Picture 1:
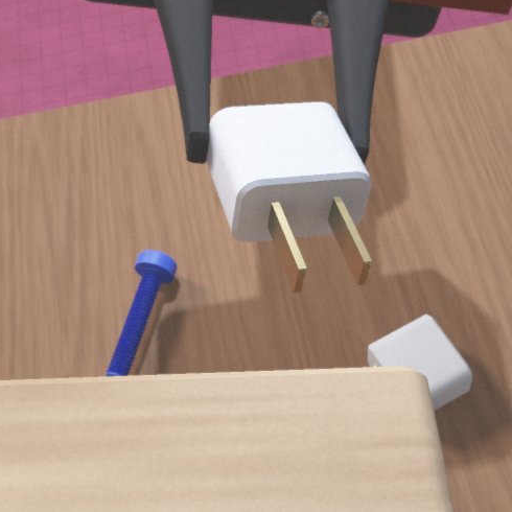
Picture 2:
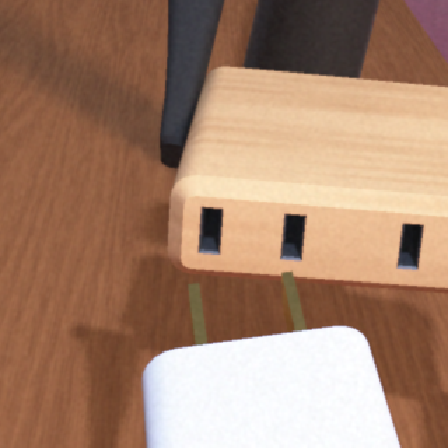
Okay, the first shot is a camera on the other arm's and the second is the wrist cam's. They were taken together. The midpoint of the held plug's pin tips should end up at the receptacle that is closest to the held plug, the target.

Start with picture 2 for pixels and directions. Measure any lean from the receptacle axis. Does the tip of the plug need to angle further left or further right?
Further right
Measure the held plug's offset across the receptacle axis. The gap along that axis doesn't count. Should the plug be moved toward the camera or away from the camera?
away from the camera
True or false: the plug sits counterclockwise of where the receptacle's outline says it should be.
True.
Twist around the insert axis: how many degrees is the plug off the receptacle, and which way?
6°, counterclockwise
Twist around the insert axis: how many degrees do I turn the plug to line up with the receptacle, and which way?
6°, clockwise
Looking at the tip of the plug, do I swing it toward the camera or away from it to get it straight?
Away
